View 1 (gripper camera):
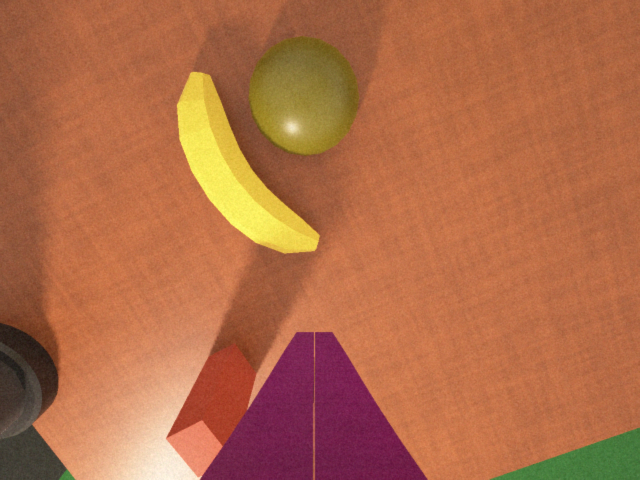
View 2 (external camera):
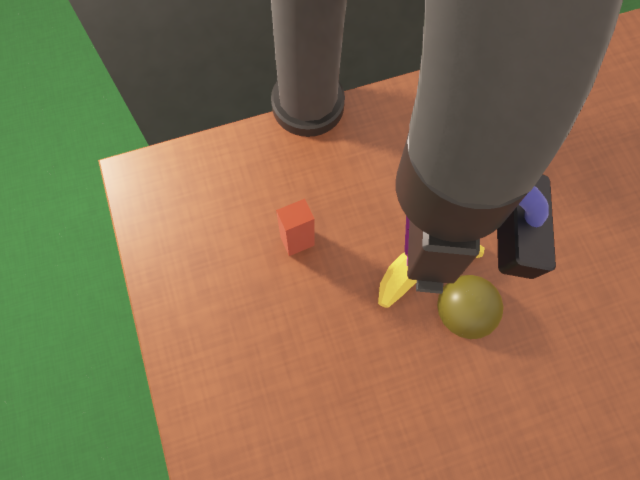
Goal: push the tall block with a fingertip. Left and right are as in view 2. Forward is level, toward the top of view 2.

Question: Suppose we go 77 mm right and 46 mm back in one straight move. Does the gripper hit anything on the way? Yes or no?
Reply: No
